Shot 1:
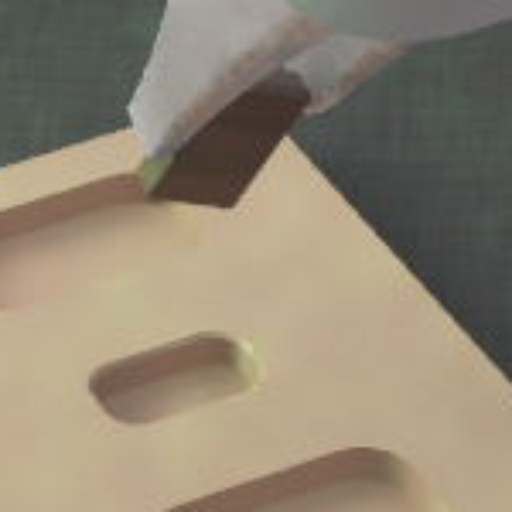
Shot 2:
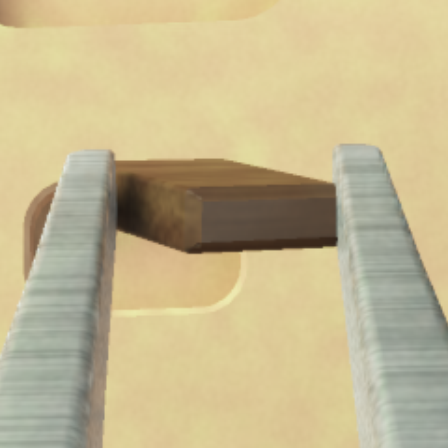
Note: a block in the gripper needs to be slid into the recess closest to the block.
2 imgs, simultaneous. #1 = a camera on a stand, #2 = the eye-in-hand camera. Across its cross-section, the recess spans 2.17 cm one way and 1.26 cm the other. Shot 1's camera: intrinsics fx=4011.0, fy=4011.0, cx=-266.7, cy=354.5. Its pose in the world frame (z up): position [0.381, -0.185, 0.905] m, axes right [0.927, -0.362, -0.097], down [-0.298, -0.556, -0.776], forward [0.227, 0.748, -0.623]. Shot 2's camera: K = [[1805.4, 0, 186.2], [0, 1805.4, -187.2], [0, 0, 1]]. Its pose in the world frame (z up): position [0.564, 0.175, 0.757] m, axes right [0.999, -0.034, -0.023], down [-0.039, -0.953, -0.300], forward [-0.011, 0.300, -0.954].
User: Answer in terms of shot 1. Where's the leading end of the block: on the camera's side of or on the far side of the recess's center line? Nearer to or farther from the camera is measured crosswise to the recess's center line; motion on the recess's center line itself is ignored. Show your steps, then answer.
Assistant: Tip at (180, 195), recess at (176, 377)
Gap along the axis ≈ 26.9 mm
Pushed straight in, it lands at (185, 357)
Its miss has a component of 19.2 px away from the camera
Scale that way ≈ 4.78 px/mm
Offset = 19.2 / 4.78 = 4.0 mm
Answer: Far side
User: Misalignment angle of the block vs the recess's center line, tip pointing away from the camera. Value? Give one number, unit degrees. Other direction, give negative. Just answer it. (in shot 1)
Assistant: 0
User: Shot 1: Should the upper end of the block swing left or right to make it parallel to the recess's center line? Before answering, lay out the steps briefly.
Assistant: Tip at (180, 195)
20 mm back along its center line: (259, 82)
If it were straight, that would be at (176, 67)
The difference has a component of 83.0 px right
At about 8.03 px/mm, that's 83.0 / 8.03 = 10.3 mm
Its upper end leans asin(10.3 / 20) = 31° that way, so its tip points left
Answer: Left
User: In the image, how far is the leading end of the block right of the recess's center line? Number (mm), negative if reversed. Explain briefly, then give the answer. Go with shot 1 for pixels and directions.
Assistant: Tip at (180, 195), recess at (176, 377)
Gap along the axis ≈ 26.9 mm
Pushed straight in, it lands at (185, 357)
Its miss has a component of 9.9 px right
Scale that way ≈ 7.6 px/mm
Offset = 9.9 / 7.6 = 1.3 mm
Answer: 1.3
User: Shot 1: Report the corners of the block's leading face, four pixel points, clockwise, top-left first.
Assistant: (135, 179), (214, 189), (225, 210), (146, 200)
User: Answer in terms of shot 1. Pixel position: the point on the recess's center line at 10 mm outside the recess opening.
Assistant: (174, 317)
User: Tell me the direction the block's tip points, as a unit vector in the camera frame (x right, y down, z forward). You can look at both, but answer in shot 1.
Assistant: [-0.43, 0.68, 0.59]
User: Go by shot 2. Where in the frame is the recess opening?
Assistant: (134, 245)
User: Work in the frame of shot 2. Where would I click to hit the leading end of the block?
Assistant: (151, 187)
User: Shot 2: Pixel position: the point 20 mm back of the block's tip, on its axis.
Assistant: (261, 217)
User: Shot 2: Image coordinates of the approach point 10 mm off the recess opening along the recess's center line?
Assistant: (129, 238)
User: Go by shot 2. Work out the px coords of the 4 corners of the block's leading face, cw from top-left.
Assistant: (85, 167), (215, 164), (214, 207), (84, 211)
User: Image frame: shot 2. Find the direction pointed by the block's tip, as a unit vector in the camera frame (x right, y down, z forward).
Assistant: [-0.46, 0.07, 0.89]
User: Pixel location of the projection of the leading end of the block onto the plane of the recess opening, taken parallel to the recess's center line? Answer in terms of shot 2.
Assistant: (161, 214)
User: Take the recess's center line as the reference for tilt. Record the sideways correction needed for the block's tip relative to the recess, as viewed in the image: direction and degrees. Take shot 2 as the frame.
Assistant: Right, 28°
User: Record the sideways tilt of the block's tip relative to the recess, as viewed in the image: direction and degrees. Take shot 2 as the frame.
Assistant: Left, 28°
